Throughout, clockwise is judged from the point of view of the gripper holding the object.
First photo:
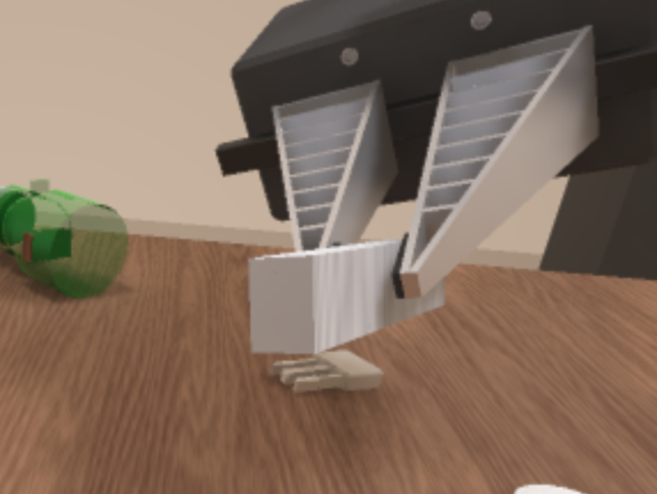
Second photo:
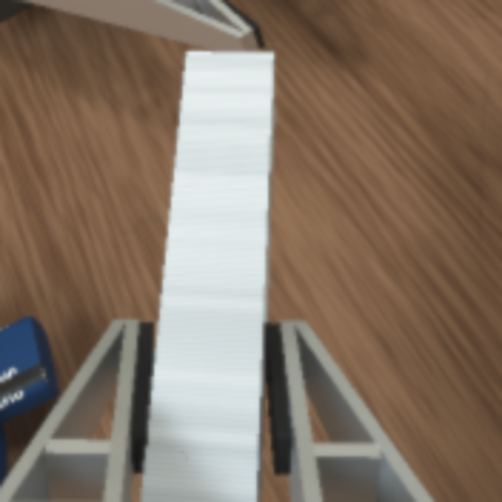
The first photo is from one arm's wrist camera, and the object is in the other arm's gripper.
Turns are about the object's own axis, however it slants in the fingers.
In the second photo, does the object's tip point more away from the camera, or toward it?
Away
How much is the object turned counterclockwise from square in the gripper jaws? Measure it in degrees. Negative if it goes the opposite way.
4
